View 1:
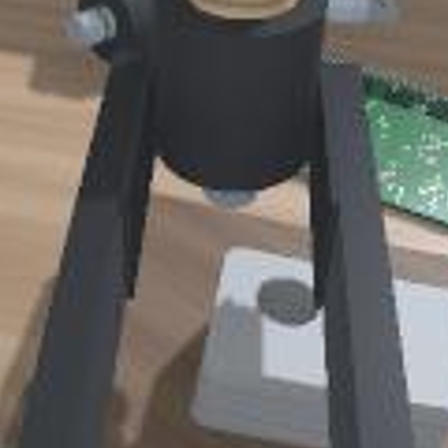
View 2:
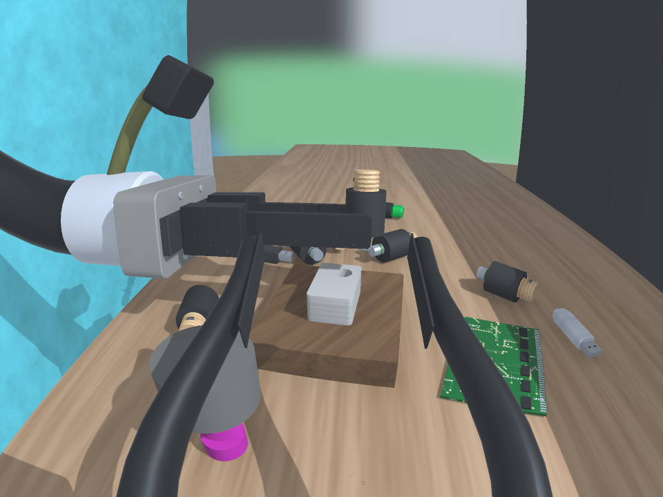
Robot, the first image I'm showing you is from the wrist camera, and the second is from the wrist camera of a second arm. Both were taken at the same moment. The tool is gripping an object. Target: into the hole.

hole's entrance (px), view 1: (288, 301)
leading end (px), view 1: (230, 190)
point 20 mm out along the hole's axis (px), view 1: (313, 219)
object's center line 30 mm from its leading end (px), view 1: (238, 43)
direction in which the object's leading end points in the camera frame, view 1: [-0.06, 0.85, 0.52]
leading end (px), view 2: (363, 248)
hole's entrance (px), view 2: (343, 272)
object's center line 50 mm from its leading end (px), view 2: (366, 173)
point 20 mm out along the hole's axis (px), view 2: (343, 244)
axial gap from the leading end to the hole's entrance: 1.24 cm
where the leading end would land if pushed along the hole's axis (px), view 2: (363, 264)
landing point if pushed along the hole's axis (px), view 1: (219, 239)
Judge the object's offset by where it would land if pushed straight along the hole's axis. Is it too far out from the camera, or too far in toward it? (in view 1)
Too far out from the camera, 10.6 mm.
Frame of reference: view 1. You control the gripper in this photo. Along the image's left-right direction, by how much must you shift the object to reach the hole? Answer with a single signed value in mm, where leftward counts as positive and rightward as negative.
-14.7 mm
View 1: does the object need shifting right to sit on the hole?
yes
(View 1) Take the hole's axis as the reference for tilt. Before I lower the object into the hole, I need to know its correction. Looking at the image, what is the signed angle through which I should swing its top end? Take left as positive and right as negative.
-7°
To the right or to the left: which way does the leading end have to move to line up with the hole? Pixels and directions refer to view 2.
left
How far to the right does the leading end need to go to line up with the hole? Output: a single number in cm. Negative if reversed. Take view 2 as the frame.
-1.30
